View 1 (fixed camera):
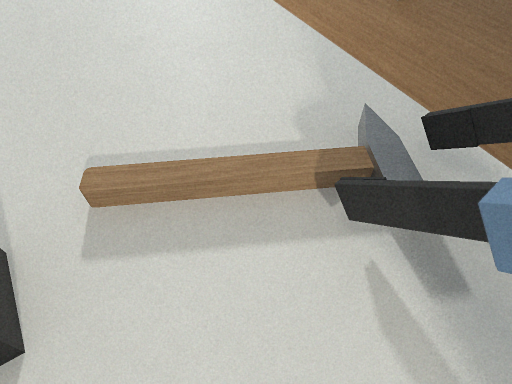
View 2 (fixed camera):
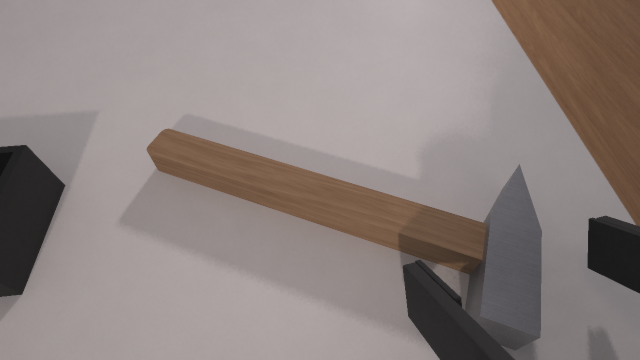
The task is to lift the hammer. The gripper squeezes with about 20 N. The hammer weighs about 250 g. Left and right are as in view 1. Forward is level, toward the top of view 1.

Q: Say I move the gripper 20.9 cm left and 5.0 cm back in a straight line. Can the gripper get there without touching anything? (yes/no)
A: no
